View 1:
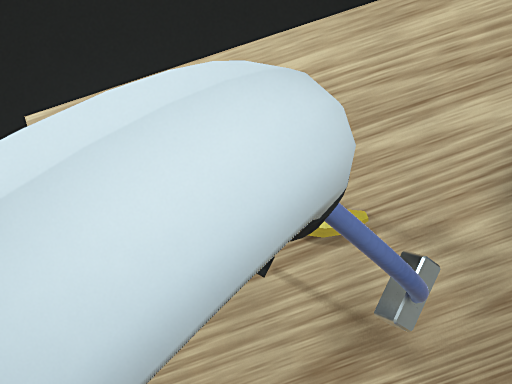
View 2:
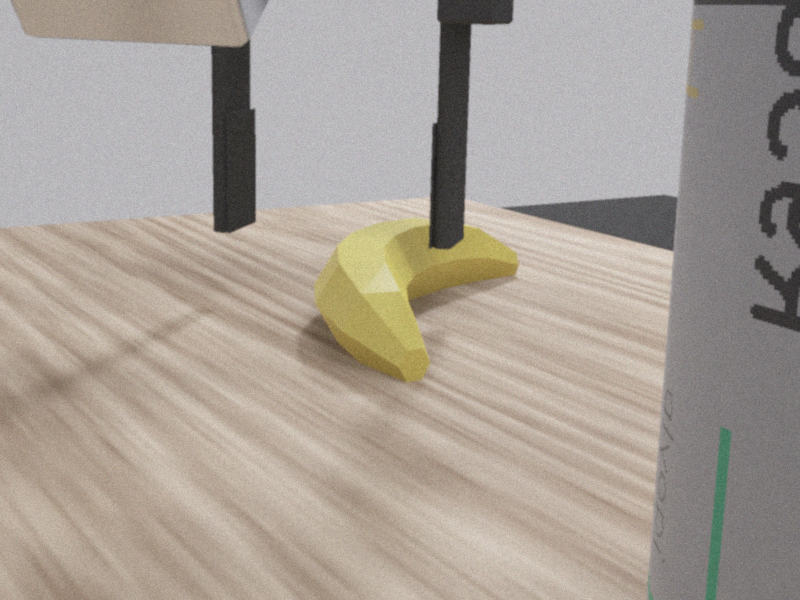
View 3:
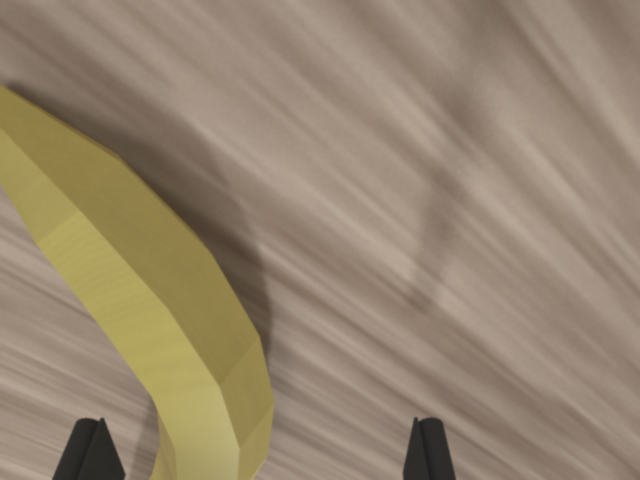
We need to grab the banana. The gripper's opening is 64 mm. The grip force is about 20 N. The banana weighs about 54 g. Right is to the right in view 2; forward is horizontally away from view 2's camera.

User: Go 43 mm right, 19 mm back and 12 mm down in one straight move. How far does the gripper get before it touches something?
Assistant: About 34 mm
